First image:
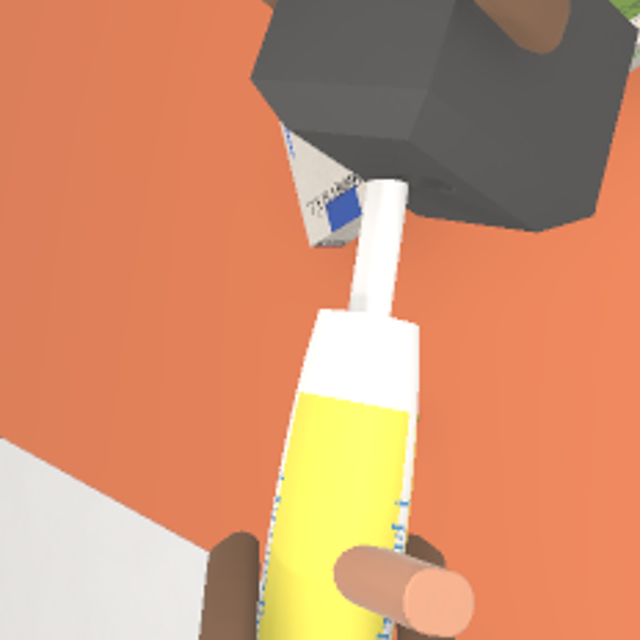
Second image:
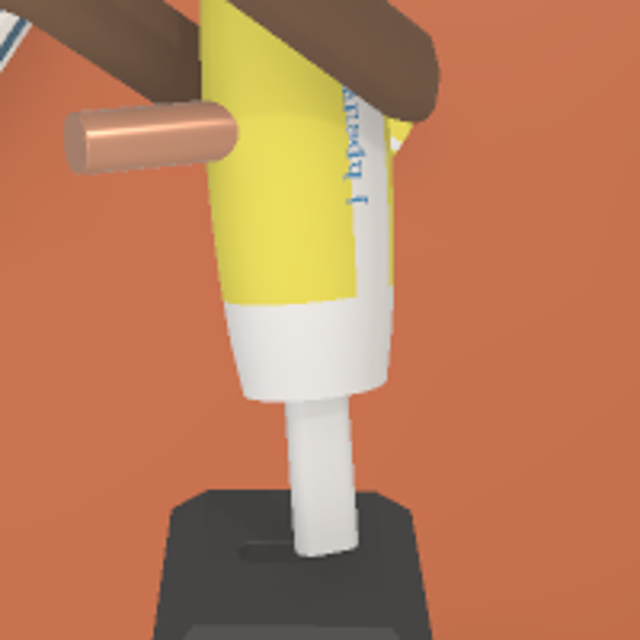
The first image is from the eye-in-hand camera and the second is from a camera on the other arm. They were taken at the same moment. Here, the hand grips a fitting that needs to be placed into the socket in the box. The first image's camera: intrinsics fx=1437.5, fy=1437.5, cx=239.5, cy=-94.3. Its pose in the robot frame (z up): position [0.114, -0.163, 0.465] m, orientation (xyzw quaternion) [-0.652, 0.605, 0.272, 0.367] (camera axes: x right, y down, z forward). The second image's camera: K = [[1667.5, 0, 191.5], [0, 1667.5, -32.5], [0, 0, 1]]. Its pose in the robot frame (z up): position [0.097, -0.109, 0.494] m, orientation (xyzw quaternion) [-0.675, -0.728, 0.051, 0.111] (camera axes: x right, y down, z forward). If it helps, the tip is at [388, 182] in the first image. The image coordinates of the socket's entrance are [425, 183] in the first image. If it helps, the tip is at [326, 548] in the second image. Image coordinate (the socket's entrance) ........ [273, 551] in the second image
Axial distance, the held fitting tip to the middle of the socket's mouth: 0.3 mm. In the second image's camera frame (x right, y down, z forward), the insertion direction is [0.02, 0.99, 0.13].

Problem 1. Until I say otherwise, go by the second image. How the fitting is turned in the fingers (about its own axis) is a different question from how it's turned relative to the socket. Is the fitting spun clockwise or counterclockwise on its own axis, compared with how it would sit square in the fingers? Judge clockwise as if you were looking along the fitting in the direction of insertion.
Clockwise
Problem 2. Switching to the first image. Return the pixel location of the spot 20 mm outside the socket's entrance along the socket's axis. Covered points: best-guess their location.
[332, 501]
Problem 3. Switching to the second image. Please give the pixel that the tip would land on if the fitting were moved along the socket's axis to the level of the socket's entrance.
[326, 553]
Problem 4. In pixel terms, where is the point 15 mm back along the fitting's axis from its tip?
[307, 270]
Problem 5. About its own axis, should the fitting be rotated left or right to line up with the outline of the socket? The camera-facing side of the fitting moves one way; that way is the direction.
Left
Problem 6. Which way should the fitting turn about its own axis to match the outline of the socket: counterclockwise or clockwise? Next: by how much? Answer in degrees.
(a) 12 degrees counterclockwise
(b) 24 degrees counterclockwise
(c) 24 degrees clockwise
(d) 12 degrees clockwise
c
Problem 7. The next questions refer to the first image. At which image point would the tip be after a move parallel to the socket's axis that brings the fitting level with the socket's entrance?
[389, 178]
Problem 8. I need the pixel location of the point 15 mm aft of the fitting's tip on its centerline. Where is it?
[353, 421]
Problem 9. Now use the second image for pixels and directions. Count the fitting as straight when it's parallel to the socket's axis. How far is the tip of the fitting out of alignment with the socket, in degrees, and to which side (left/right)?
3 degrees, right
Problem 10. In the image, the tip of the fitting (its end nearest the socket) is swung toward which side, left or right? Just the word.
right
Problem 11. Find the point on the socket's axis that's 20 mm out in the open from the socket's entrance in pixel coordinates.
[269, 194]
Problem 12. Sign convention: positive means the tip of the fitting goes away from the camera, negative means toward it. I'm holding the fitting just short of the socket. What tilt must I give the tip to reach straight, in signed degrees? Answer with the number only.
9
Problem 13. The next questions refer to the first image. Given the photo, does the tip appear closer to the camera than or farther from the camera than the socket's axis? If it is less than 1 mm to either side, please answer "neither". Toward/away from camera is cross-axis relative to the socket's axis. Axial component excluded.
Farther
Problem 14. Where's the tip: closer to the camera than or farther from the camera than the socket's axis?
Farther
